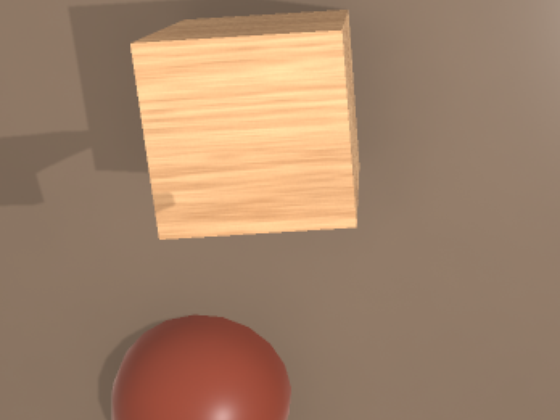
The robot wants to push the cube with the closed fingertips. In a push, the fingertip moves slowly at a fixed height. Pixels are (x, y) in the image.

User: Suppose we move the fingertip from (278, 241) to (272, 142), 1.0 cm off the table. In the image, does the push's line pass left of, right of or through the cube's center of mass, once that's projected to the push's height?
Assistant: Through it

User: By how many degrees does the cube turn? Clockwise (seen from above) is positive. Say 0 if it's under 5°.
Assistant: 0
